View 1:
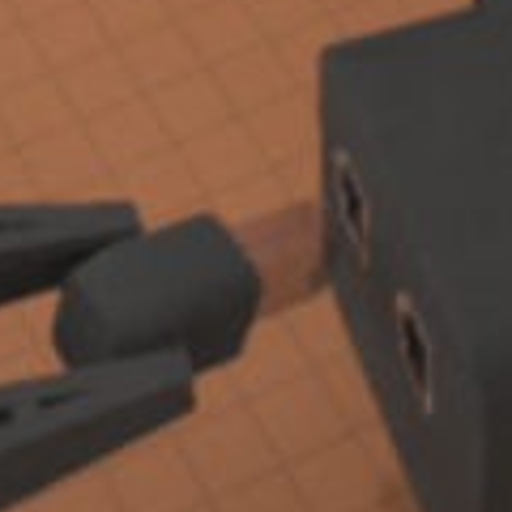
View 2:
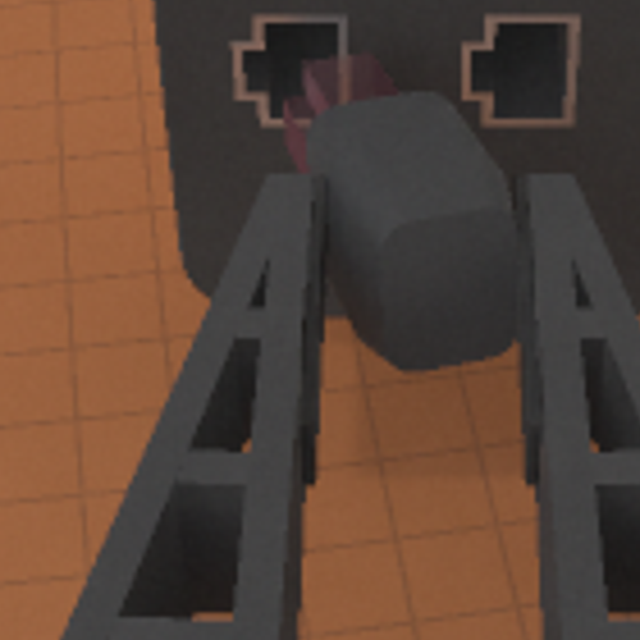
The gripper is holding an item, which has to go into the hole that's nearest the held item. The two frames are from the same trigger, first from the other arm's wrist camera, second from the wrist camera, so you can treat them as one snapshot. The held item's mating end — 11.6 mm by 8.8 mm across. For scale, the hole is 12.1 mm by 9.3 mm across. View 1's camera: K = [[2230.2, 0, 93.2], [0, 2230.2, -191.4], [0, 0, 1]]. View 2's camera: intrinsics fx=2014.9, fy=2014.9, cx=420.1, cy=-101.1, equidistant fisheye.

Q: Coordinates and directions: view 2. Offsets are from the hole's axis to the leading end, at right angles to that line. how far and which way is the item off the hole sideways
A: 4 mm right
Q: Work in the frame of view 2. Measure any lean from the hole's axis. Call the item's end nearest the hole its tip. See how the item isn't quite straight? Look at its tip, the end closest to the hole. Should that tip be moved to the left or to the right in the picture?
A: Right
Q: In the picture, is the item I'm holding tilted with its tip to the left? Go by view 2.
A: Yes
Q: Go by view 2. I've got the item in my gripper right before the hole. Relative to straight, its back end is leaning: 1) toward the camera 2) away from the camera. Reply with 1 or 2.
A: 1
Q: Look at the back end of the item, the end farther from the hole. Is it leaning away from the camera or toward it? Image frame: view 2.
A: Toward it
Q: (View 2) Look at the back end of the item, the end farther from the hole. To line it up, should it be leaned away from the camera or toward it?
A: Away
